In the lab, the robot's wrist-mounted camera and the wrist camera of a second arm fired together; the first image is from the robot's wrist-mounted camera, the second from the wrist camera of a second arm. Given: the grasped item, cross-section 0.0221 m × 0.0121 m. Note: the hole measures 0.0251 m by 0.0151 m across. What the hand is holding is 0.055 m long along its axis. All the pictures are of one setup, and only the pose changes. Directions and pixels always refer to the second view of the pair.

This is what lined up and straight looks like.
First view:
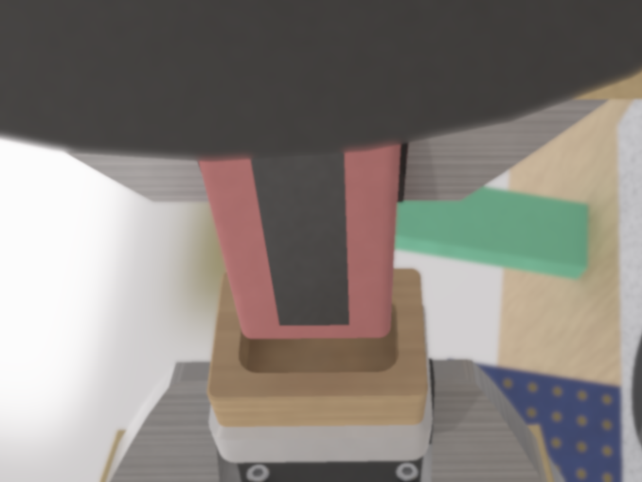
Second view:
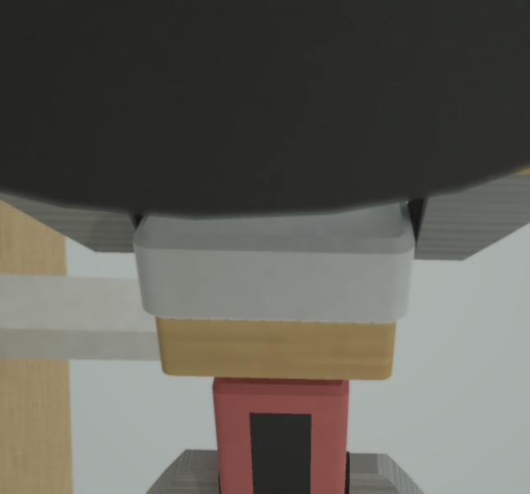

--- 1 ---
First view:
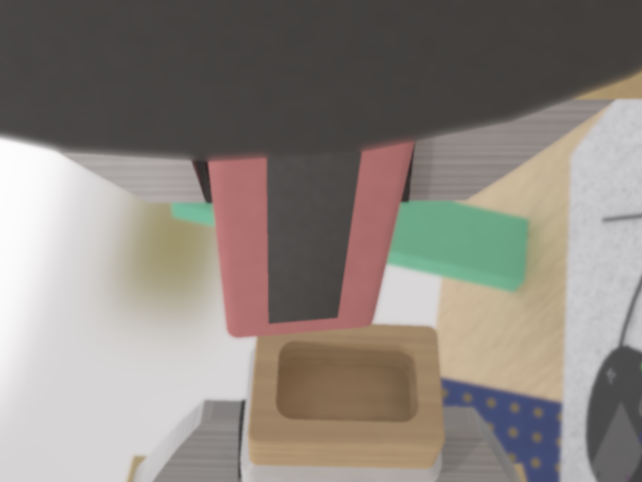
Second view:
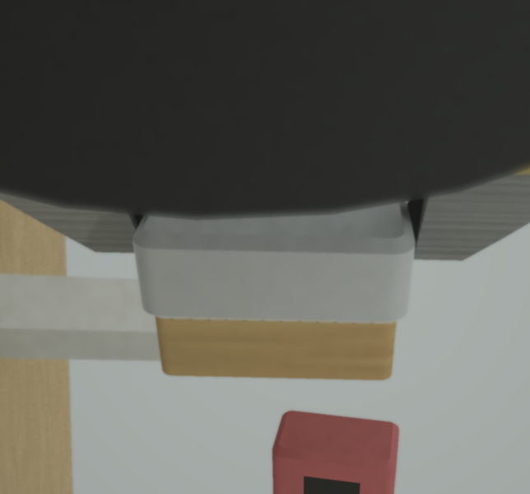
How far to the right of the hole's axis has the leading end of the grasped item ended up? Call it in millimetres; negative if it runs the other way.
9.6
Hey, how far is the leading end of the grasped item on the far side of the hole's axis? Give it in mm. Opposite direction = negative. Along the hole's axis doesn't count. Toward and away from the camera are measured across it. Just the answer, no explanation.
1.4
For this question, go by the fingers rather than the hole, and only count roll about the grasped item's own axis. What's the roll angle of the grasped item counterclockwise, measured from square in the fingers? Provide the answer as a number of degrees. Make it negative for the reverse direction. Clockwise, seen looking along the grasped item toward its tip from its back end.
8

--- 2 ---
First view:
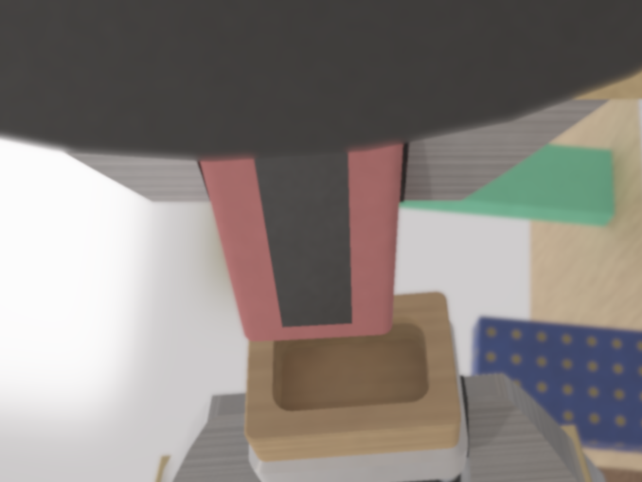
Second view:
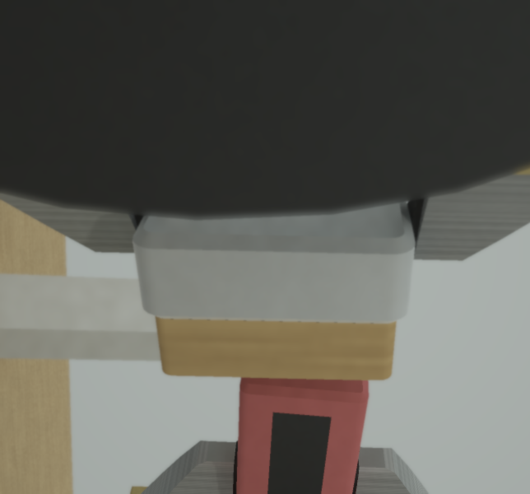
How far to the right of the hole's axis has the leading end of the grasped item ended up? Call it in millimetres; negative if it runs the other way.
4.0
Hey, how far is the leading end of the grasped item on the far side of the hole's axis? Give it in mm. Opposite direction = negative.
4.2
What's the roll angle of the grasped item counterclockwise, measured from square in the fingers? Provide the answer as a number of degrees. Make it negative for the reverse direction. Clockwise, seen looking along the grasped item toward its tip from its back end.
3

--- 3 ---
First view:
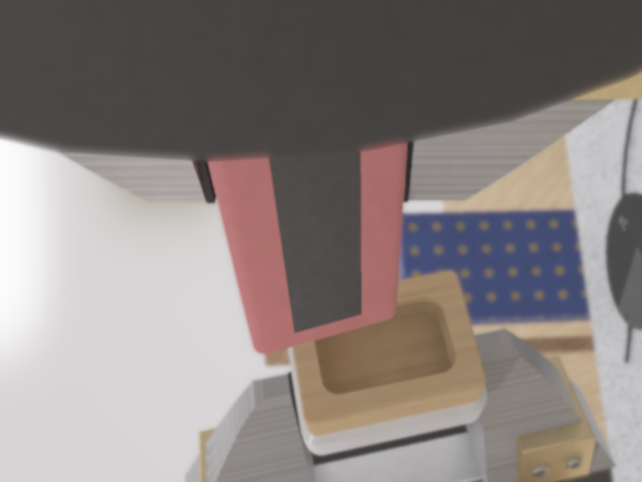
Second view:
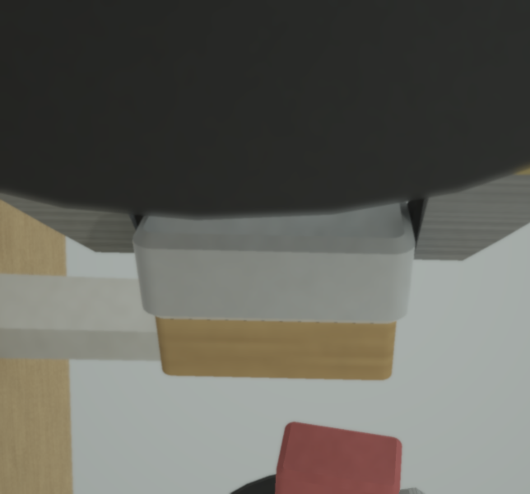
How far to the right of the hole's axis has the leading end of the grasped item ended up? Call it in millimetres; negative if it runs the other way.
10.3
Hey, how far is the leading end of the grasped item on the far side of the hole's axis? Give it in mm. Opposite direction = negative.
-0.4
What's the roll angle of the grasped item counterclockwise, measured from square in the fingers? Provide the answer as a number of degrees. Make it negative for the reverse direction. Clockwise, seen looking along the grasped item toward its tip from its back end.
17

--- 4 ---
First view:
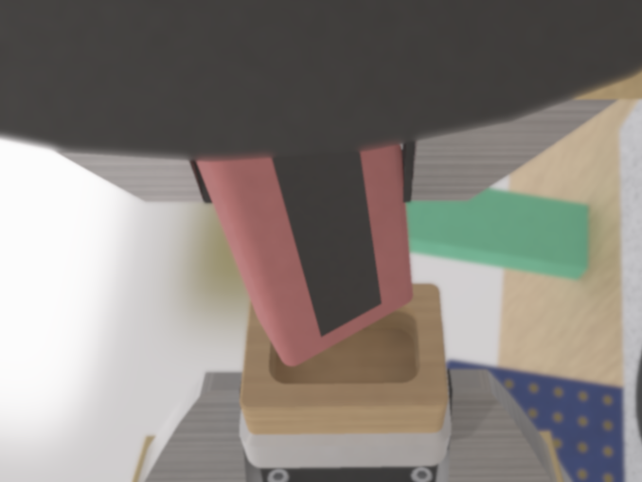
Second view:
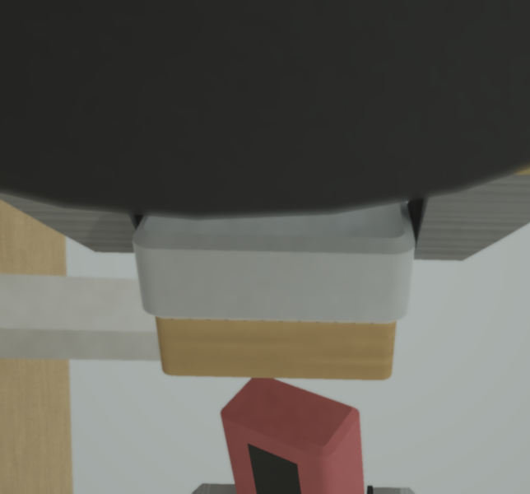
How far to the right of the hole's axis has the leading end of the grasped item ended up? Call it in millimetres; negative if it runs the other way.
0.9
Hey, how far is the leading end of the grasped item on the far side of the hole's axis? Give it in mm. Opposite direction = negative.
-2.0
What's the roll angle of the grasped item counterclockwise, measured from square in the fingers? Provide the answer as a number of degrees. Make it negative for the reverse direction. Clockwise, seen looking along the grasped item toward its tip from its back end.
30
